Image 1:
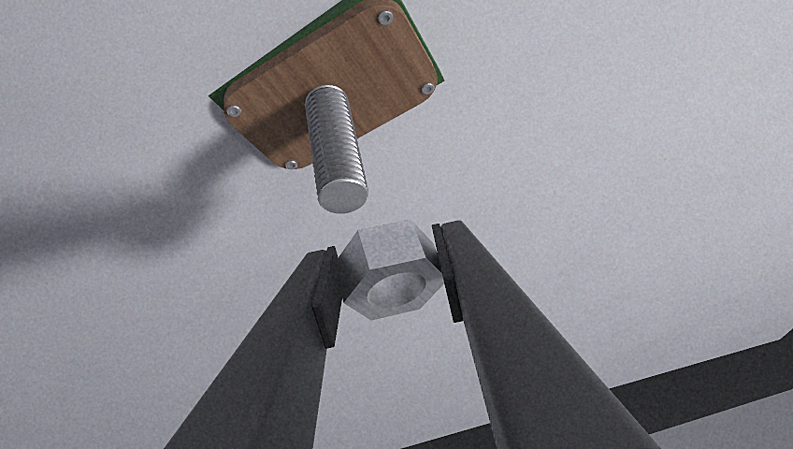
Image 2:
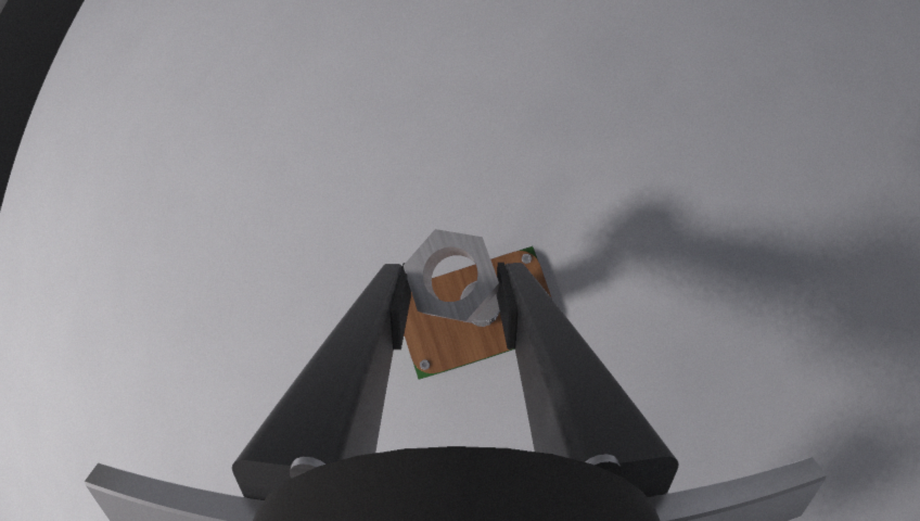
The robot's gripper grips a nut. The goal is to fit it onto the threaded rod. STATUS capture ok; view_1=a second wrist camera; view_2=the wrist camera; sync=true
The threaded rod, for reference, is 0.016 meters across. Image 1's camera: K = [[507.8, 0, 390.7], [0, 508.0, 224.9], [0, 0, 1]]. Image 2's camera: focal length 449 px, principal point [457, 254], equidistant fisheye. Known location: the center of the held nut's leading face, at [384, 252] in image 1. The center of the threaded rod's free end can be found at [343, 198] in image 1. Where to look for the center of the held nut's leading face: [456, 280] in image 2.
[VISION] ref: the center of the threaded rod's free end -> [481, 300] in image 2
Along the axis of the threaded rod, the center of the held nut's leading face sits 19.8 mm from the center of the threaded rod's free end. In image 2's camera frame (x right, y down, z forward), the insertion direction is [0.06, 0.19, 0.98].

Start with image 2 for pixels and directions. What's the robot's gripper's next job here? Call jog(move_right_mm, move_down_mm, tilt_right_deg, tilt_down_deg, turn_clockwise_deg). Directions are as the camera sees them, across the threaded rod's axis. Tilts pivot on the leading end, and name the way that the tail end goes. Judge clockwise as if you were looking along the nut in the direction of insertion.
jog(8.0, 5.0, 4, 0, 0)
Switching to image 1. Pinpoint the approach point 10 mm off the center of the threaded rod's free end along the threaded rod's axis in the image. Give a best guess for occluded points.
[348, 223]
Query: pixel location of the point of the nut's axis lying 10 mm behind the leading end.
[393, 280]
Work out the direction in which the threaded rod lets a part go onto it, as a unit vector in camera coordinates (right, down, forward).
[-0.19, -0.77, 0.61]
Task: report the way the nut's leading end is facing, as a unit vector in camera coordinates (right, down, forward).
[-0.26, -0.74, 0.61]
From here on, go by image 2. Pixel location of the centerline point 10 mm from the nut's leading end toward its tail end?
[451, 275]
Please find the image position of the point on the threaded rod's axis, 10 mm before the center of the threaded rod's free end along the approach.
[481, 298]
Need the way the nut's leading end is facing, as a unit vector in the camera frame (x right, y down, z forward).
[0.14, 0.19, 0.97]
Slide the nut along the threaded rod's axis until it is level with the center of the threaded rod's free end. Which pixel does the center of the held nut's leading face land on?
[459, 287]
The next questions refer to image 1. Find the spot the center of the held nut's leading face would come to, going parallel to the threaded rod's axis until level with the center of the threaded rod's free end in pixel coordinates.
[372, 201]
